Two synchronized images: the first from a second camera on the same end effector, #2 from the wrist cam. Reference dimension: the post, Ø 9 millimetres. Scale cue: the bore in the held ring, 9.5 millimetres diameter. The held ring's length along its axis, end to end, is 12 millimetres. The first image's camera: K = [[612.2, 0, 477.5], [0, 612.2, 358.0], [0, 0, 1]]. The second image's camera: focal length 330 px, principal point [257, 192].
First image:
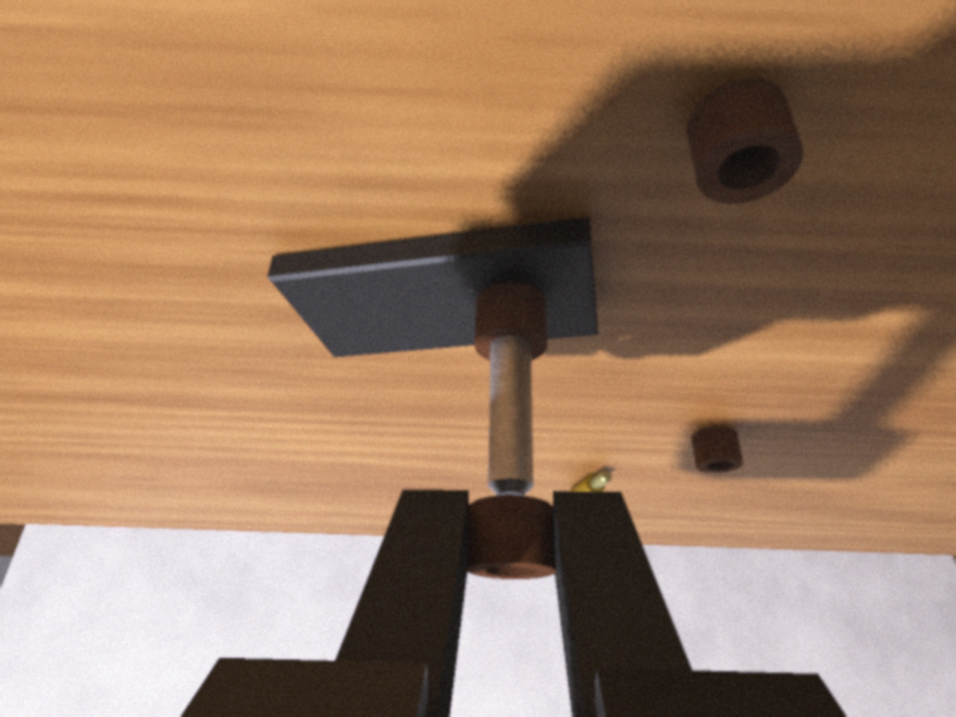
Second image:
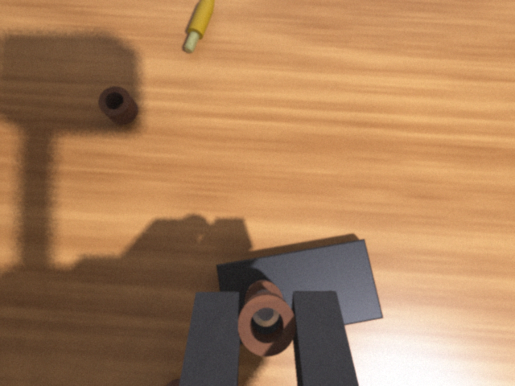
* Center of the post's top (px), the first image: [510, 495]
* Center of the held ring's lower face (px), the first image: [510, 507]
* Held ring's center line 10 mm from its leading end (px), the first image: [510, 561]
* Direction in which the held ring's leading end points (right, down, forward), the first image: [0.03, -0.87, 0.49]
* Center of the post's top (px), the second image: [265, 312]
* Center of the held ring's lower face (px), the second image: [265, 318]
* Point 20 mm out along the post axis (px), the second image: [267, 323]
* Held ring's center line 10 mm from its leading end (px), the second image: [266, 324]
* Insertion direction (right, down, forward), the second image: [0.00, 0.21, 0.98]
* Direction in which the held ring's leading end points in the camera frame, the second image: [0.00, 0.21, 0.98]
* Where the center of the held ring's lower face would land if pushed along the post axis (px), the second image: [265, 317]
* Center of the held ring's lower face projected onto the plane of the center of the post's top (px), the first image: [510, 493]
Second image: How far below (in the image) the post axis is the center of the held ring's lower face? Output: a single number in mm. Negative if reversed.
1
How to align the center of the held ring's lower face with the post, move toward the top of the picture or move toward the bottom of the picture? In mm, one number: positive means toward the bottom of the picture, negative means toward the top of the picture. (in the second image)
-1
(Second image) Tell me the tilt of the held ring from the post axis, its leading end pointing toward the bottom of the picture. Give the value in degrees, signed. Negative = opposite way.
0.0
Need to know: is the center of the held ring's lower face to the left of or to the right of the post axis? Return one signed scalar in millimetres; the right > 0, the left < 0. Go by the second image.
0
